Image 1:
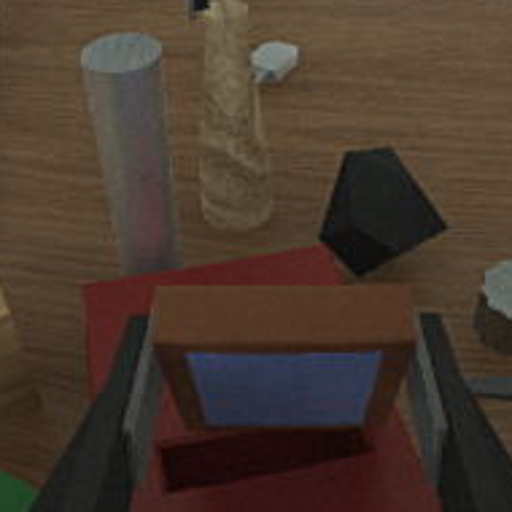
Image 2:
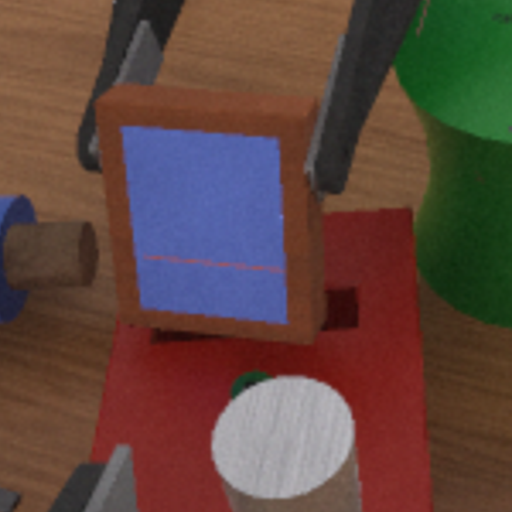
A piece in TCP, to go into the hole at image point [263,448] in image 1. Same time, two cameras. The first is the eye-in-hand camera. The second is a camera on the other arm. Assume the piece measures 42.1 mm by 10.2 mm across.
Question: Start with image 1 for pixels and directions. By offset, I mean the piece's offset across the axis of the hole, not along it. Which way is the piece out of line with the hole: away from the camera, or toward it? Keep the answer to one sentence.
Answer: It is out of line away from the camera.

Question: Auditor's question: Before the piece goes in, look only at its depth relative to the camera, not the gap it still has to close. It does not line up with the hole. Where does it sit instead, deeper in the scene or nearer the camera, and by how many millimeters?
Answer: Deeper in the scene, 7.5 mm

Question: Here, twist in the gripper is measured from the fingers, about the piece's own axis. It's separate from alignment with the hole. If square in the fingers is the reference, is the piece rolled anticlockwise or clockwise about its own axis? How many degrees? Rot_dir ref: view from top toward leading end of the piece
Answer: 0 degrees

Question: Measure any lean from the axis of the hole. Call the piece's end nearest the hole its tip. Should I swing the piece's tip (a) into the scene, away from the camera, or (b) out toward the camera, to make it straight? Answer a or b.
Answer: b

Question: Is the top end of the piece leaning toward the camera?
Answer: Yes

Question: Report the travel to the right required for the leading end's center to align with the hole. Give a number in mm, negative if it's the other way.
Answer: -5.0

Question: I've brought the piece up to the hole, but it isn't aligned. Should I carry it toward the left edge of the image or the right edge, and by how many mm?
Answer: The left edge, 5.0 mm

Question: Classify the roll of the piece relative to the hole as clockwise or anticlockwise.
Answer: Clockwise

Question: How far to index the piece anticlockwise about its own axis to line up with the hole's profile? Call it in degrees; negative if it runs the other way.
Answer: 14
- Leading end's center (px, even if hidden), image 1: (284, 408)
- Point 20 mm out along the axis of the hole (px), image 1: (259, 394)
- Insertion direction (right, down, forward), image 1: [0.02, 0.85, 0.52]
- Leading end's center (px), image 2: (223, 323)
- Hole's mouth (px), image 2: (258, 311)
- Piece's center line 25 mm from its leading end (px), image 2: (216, 218)
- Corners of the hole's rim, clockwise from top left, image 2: (162, 298), (356, 283), (357, 324), (155, 339)
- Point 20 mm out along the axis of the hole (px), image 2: (244, 249)
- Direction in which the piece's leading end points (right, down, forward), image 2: [-0.01, 0.92, 0.39]
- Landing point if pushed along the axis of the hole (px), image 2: (227, 336)
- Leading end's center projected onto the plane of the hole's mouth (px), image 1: (285, 419)
